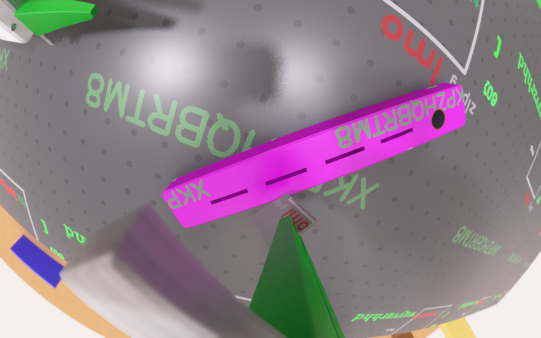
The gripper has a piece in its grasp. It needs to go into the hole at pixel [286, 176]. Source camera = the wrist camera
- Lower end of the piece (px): [269, 206]
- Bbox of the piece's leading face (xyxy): [249, 192, 288, 219]
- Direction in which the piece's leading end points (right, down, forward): [-0.35, -0.26, 0.90]
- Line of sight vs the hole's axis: 27 degrees
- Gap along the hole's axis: 9.0 mm
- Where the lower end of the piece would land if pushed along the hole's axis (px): [268, 197]
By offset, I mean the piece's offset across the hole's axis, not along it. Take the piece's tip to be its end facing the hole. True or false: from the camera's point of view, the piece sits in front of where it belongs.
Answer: False
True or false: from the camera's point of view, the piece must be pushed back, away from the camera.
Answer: False
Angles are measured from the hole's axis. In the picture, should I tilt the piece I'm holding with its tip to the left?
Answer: No
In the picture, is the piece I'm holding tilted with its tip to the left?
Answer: Yes
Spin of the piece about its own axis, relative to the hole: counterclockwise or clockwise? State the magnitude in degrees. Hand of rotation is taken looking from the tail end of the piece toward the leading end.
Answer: 5 degrees counterclockwise
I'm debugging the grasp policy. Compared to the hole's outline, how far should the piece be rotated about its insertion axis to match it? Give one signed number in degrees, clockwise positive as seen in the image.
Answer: 5°
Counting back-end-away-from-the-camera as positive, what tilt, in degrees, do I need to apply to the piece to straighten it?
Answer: 5 degrees
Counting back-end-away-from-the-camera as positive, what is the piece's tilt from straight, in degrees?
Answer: -5 degrees
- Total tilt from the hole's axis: 20 degrees
